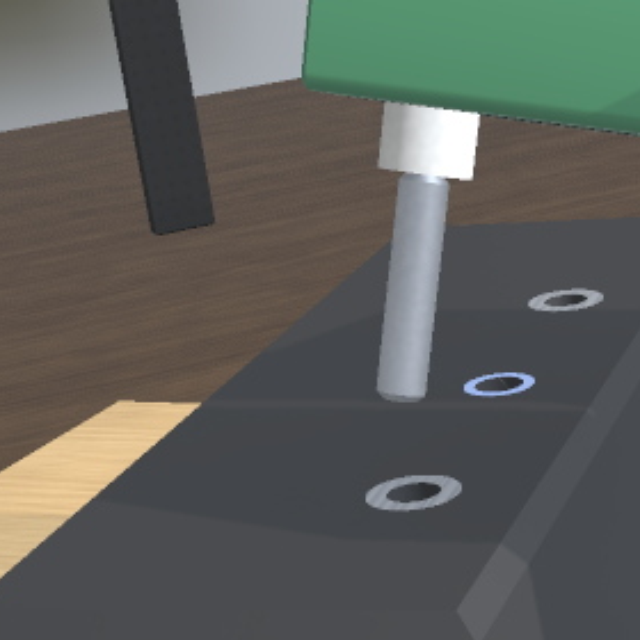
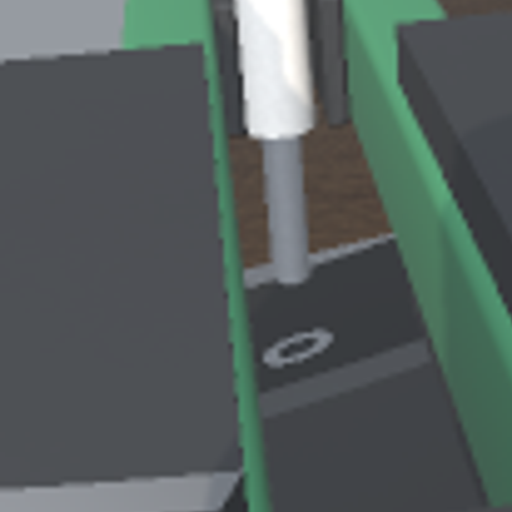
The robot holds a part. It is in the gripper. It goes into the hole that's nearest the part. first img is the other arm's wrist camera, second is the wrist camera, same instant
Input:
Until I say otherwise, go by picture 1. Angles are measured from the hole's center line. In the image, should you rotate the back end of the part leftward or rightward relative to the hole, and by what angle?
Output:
Leftward, 14°
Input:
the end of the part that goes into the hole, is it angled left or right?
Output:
left
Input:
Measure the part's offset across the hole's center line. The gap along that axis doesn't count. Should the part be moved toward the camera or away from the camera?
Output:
toward the camera
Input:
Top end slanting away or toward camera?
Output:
away
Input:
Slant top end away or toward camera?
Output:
toward
